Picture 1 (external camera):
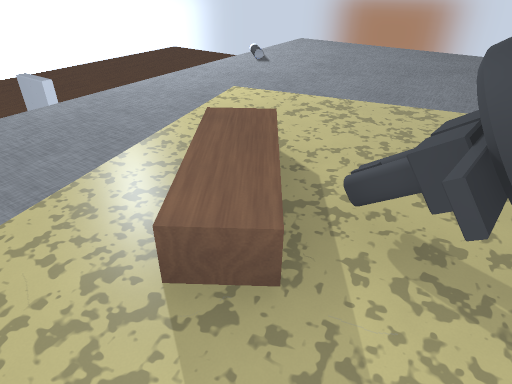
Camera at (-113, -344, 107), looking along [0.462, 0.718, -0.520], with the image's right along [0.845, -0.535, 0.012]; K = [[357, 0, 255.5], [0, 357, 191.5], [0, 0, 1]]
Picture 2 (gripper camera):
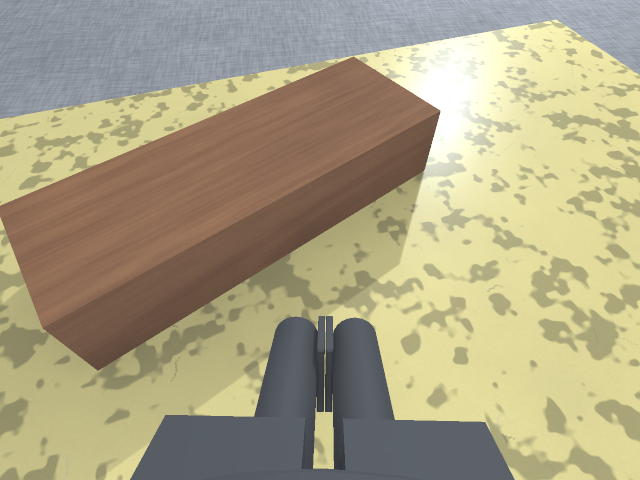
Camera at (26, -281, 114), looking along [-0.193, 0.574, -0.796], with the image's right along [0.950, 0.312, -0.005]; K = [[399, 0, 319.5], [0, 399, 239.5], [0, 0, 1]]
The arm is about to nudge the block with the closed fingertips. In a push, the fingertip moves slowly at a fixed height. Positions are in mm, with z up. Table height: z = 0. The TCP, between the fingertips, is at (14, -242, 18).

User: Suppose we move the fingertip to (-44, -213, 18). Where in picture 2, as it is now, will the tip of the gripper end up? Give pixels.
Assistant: (182, 210)

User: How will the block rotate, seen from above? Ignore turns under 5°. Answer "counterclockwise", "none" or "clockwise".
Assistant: clockwise

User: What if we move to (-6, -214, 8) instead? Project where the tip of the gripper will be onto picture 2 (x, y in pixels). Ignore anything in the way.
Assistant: (292, 257)

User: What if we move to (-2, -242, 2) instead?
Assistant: (273, 349)

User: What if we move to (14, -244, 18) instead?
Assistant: (323, 350)
